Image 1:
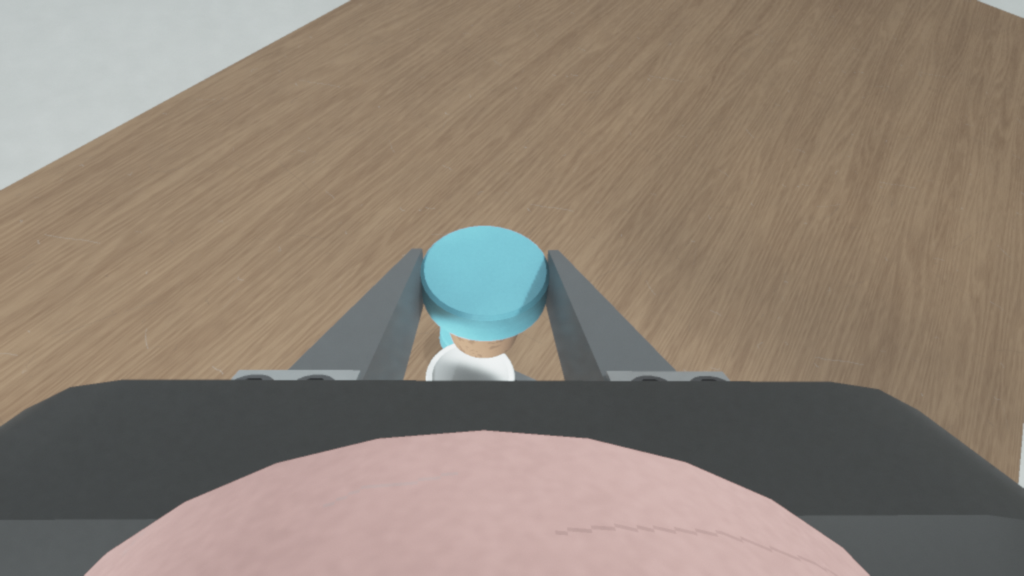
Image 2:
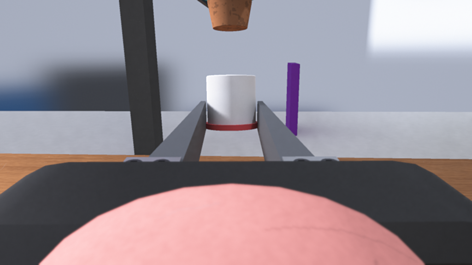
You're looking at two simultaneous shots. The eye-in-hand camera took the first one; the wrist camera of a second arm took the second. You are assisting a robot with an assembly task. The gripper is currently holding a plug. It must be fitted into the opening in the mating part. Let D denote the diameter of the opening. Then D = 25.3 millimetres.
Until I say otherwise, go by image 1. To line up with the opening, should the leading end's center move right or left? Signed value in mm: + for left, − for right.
4

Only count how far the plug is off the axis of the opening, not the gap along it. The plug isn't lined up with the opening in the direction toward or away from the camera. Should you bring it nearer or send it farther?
Farther

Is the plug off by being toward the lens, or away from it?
Toward the lens, 2 mm.

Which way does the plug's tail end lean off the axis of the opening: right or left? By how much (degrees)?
right, 1 degree

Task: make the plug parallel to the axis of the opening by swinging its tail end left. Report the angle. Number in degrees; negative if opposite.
1

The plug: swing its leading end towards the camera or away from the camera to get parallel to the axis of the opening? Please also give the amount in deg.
0 degrees
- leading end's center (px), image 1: [483, 331]
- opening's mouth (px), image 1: [470, 375]
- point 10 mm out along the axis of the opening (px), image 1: [470, 357]
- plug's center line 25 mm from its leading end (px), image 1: [485, 274]
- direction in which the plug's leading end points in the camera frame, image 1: [-0.05, 0.66, 0.75]
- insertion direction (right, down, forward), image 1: [-0.04, 0.67, 0.74]
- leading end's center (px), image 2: [230, 28]
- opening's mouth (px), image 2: [231, 76]
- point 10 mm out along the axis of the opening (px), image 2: [230, 58]
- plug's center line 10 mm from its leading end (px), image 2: [229, 9]
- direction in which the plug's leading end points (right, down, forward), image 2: [0.01, 0.99, 0.15]
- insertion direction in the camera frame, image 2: [0.01, 0.99, 0.14]
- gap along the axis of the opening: 26 mm
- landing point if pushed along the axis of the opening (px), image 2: [230, 75]
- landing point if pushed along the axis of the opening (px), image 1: [483, 381]
